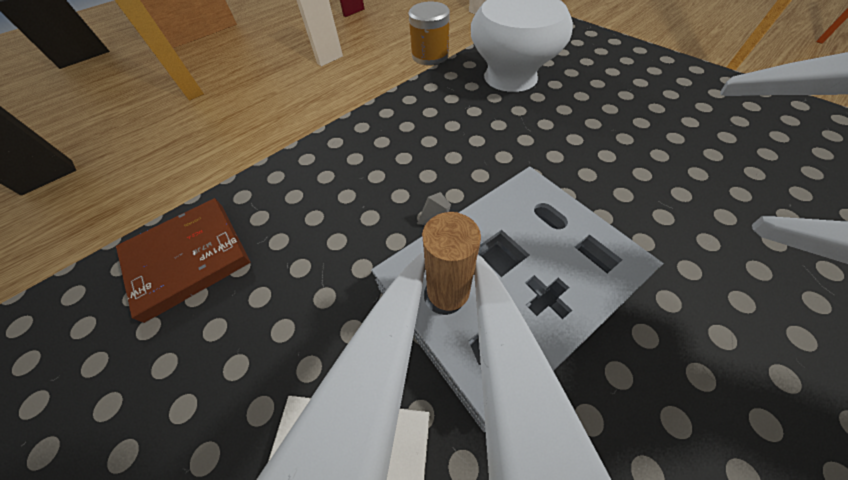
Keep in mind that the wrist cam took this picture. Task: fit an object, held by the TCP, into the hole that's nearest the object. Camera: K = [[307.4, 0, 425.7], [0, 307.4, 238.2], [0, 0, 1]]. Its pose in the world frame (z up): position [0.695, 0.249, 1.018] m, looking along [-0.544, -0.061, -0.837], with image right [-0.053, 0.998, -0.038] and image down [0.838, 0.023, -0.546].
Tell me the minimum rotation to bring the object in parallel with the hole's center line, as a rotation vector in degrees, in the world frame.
[0, 0, 0]
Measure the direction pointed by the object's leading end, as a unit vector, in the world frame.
[0.00, 0.00, -1.00]
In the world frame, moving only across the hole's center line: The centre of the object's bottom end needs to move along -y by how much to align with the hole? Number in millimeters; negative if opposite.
+2.2
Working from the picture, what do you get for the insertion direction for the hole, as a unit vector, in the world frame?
[0.00, 0.00, -1.00]
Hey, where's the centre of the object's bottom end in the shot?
(448, 289)
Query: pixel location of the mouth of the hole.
(444, 294)
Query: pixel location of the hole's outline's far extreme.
(445, 275)
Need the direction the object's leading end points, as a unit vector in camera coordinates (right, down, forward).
[0.04, 0.55, 0.84]
